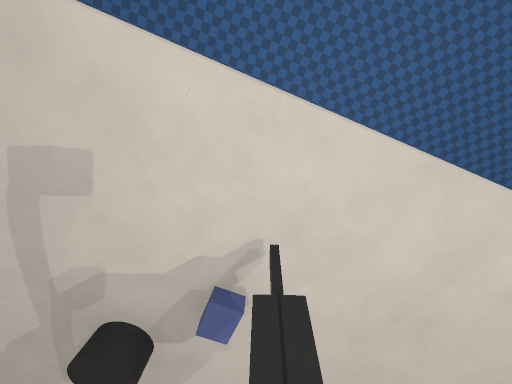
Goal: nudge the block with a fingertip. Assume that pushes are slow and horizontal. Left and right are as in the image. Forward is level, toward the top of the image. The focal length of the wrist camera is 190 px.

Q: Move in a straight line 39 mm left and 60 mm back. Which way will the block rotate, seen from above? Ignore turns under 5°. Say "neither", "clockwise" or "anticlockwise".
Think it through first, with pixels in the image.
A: The push goes from (273, 252) to (227, 308).
In the image, it goes mostly down.
The center of mass is at (220, 315). Projected to the push's height, it's at (219, 319).
The push's line passes through the center of mass.
Pushing down, through the center of mass, slides it with almost no turn.
Answer: neither

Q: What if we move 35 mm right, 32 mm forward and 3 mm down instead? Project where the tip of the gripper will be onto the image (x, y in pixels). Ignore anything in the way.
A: (323, 213)

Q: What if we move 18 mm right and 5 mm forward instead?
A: (298, 247)

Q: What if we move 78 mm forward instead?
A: (277, 148)
